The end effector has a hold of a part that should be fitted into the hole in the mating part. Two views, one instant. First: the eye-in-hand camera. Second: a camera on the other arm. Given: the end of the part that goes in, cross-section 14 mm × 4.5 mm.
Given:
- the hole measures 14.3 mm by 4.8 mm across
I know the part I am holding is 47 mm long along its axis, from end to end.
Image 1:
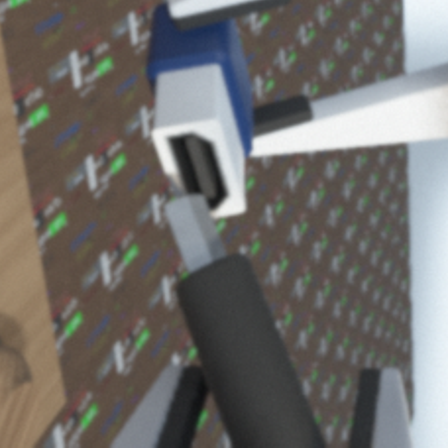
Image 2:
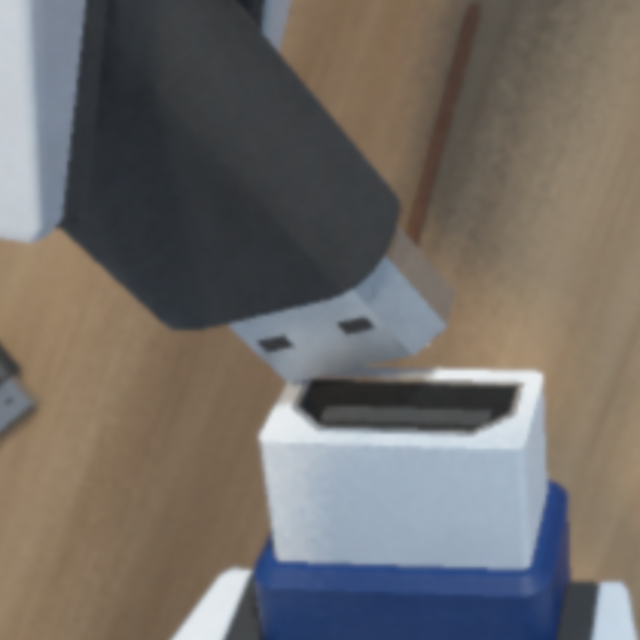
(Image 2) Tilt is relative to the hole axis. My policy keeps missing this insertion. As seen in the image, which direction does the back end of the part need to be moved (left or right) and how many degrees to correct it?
Right, 27 degrees
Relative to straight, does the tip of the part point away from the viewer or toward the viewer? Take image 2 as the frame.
away
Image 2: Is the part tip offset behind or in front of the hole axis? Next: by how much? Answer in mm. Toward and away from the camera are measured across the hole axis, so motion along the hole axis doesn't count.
Behind, 3.2 mm
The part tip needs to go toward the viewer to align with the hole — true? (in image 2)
Yes
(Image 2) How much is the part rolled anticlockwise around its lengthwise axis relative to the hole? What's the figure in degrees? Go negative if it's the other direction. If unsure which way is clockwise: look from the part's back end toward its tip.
-4
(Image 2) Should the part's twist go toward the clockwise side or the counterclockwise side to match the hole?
counterclockwise
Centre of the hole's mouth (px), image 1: (200, 173)
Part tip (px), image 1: (187, 215)
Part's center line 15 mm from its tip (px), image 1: (231, 329)
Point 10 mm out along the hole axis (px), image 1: (198, 238)
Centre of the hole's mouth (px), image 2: (406, 405)
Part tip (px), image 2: (360, 342)
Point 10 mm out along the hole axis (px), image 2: (395, 279)
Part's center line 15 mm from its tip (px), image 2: (229, 204)
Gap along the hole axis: 3.3 mm
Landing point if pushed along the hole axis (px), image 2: (364, 382)
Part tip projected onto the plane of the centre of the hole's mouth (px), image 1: (188, 194)
